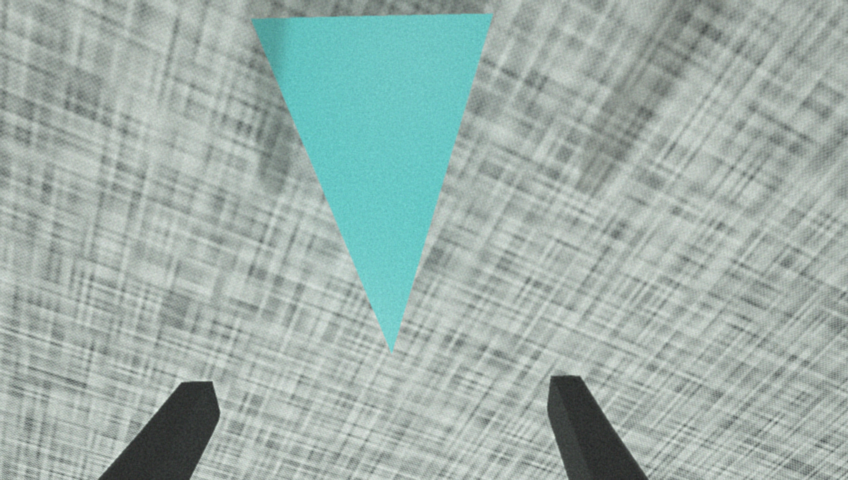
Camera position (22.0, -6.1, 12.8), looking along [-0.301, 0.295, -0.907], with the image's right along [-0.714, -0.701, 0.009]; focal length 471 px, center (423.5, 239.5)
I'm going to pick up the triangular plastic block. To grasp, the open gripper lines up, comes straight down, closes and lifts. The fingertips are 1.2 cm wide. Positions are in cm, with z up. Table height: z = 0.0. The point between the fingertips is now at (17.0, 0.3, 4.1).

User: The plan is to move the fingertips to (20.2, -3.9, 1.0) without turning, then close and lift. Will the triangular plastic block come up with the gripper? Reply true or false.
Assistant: true

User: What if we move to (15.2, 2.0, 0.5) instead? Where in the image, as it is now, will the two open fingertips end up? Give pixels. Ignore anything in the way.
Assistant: (277, 375) and (515, 372)

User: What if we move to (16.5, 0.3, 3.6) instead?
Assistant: (243, 393) and (557, 388)

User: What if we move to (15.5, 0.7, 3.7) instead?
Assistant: (264, 425) and (571, 420)

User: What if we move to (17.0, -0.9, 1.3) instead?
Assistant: (277, 303) and (555, 299)
